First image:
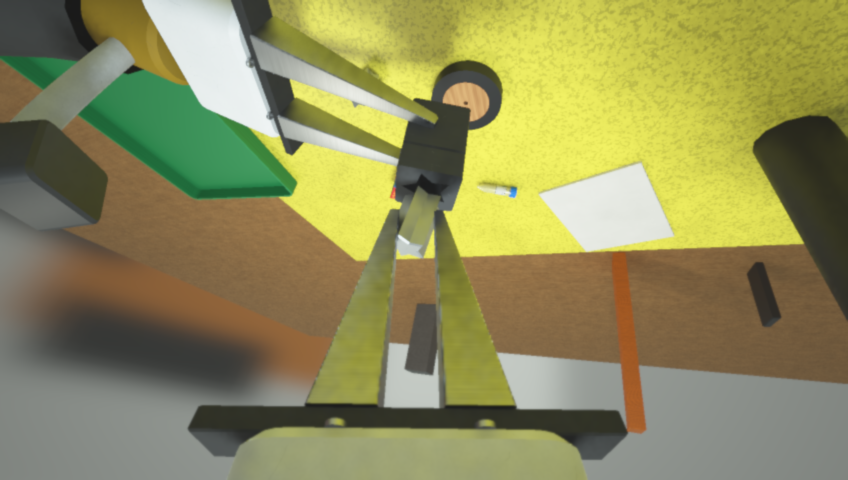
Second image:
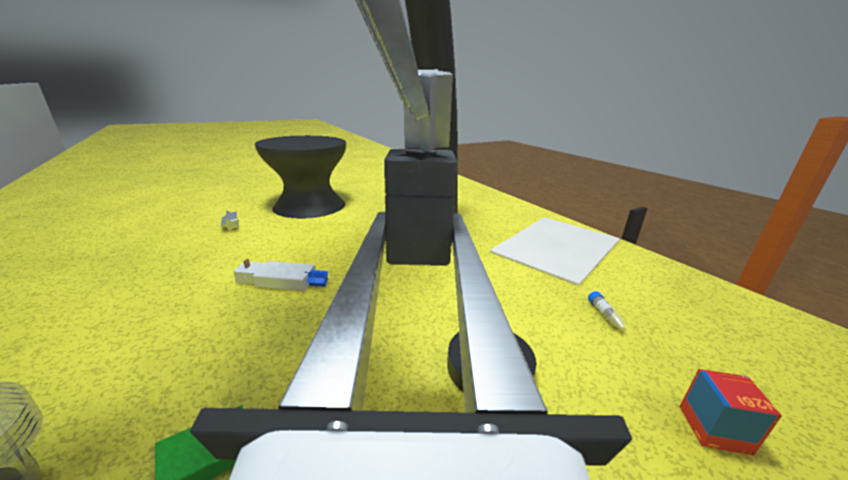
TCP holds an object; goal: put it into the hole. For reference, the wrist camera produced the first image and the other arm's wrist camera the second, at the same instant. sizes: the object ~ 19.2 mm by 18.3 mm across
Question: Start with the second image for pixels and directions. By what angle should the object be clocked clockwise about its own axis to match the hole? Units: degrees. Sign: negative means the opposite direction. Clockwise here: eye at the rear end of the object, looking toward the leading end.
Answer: 6.9
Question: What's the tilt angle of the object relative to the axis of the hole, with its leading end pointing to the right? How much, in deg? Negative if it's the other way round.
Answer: 0.9
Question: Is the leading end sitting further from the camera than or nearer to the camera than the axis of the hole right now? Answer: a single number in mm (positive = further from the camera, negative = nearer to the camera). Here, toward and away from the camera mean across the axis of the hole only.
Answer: 0.0
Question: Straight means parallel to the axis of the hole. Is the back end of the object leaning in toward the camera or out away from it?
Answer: toward
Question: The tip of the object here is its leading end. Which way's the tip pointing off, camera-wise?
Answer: Away from the camera.
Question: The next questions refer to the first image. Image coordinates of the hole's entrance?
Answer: (426, 190)
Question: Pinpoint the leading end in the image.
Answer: (424, 198)
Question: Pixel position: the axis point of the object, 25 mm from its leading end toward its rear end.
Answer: (408, 240)
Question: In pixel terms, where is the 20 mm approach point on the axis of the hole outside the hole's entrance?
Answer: (420, 224)
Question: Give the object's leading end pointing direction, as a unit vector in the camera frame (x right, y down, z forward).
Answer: [0.30, -0.82, 0.49]
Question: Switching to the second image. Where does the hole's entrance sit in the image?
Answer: (420, 154)
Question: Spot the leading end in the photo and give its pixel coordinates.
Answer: (425, 146)
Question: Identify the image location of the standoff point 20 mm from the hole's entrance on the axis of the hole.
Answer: (422, 106)
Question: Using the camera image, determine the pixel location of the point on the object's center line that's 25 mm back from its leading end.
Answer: (426, 84)
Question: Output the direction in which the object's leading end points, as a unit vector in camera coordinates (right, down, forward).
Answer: [-0.01, 0.84, 0.54]
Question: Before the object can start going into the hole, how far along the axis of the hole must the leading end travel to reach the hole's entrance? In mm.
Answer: 3.7 mm
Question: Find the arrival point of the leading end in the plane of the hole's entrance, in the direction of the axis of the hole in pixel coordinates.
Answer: (425, 155)
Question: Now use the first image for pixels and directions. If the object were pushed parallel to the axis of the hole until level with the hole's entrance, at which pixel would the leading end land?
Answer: (426, 192)
